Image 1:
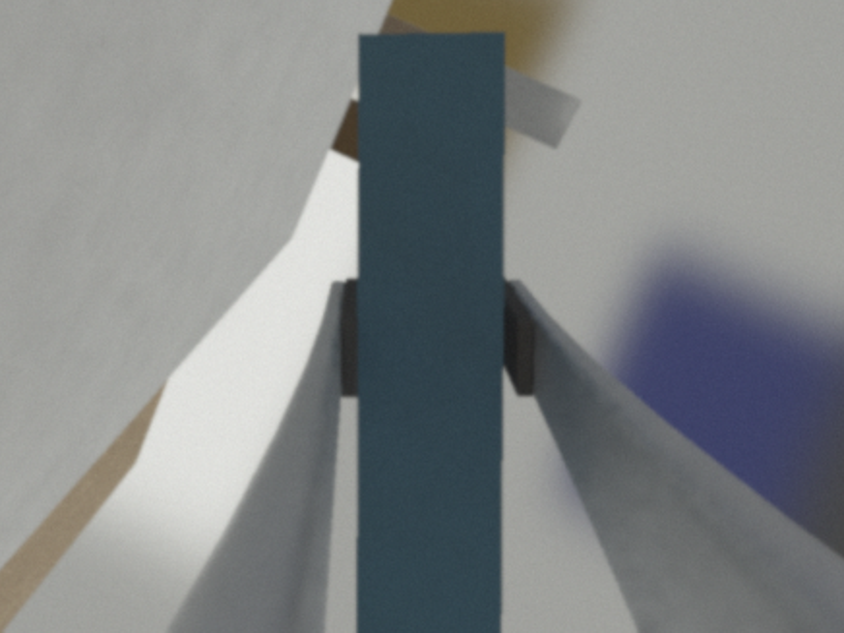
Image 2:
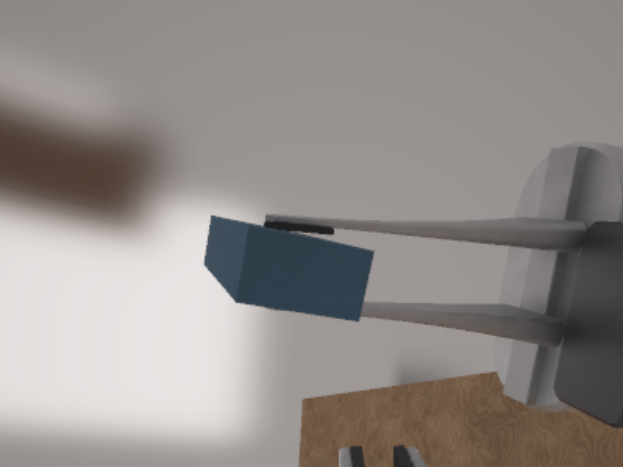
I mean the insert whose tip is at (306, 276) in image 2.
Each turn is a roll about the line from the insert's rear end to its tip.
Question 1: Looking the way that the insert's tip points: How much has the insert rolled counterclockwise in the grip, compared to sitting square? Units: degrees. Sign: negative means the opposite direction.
6

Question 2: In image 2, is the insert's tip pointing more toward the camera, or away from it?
toward

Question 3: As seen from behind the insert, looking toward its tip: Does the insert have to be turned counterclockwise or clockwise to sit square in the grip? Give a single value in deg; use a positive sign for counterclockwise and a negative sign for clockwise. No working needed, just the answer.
-6

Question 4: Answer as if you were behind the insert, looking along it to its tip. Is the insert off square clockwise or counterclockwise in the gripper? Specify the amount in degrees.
counterclockwise, 6°
